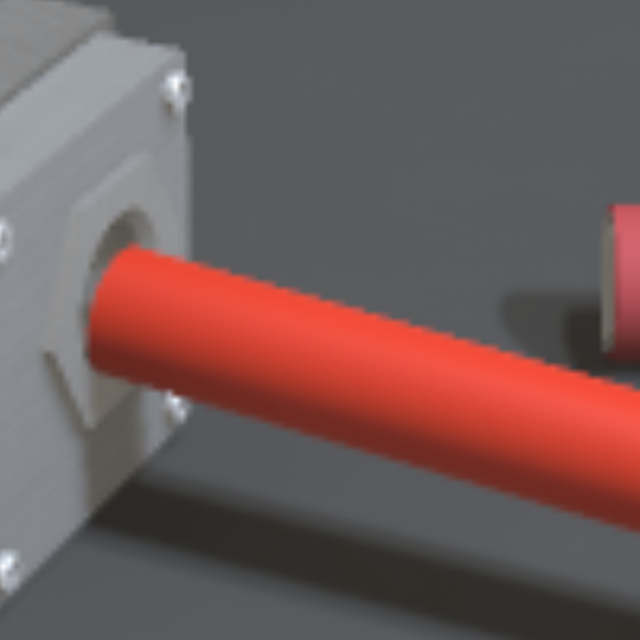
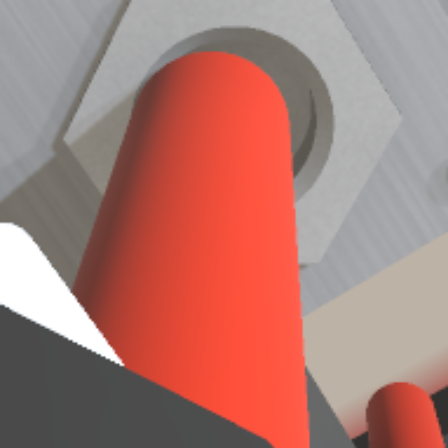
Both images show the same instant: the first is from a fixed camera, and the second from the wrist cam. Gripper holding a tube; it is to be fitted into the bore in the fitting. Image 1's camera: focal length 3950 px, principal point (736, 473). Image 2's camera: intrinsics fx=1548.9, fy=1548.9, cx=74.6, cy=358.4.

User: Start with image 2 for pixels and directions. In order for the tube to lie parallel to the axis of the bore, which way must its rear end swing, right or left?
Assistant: right
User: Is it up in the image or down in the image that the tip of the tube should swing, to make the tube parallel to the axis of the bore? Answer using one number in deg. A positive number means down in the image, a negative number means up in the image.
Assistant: 0
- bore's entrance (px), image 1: (119, 292)
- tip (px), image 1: (119, 310)
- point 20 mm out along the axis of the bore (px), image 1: (242, 319)
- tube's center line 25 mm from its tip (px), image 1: (270, 354)
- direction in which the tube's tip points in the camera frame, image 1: [-0.93, -0.27, 0.26]
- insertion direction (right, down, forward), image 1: [-0.94, -0.22, 0.25]
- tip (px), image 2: (209, 130)
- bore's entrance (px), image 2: (231, 128)
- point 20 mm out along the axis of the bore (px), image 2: (237, 172)
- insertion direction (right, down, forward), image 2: [0.06, -0.38, 0.92]
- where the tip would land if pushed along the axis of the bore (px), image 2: (209, 129)
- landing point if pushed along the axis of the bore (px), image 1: (115, 309)
